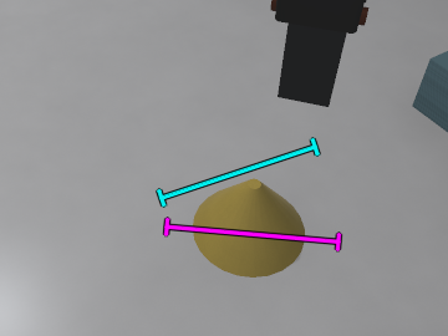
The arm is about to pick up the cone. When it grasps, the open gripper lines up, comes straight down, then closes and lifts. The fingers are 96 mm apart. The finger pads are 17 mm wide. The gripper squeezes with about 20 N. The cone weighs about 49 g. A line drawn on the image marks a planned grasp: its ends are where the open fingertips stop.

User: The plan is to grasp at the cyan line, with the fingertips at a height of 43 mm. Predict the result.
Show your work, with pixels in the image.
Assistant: Open fingertips: (161, 197) and (315, 146)
Way in: clear.
Between the pads: nothing. They close 2 mm short of it.
Answer: The fingers miss it, and close on air.
